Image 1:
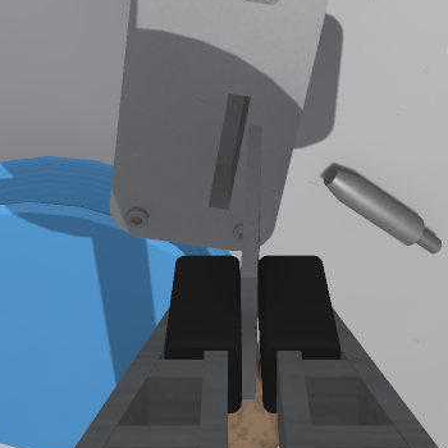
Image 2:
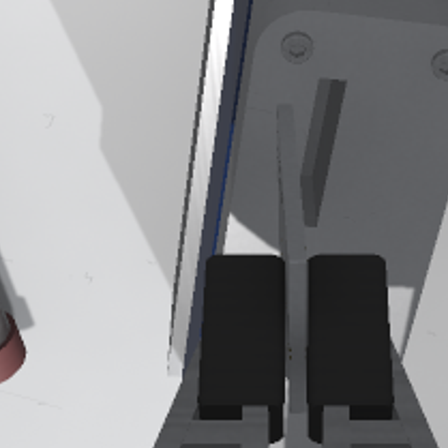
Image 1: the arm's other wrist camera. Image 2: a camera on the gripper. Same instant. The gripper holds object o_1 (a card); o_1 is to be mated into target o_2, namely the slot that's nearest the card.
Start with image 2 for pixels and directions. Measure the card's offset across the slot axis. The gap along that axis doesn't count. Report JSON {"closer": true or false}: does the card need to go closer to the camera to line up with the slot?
{"closer": false}
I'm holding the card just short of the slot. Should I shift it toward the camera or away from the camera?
I should shift it away from the camera.
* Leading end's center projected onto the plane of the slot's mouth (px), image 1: [255, 158]
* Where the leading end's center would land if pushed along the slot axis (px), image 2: [284, 151]
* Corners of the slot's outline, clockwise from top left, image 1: [228, 93], [250, 96], [228, 209], [208, 206]
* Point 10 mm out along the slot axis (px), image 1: [226, 192]
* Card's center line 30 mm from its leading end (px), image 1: [248, 328]
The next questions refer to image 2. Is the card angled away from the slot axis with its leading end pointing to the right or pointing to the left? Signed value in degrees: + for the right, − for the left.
-0.8
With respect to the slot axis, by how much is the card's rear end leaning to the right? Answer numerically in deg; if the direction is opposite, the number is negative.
0.8
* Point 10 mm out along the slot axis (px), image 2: [321, 198]
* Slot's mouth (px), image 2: [317, 155]
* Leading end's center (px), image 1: [254, 181]
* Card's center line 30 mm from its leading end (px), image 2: [297, 329]
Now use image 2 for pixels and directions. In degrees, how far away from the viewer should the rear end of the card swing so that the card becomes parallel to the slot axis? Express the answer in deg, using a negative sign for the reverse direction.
0.1
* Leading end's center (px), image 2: [285, 176]
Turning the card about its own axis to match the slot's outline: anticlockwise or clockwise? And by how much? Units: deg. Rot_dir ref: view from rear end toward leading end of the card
Clockwise, 9.0°
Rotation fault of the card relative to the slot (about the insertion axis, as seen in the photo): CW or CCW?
CCW
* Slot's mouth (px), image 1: [228, 154]
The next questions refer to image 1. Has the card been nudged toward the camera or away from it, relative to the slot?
Away from it
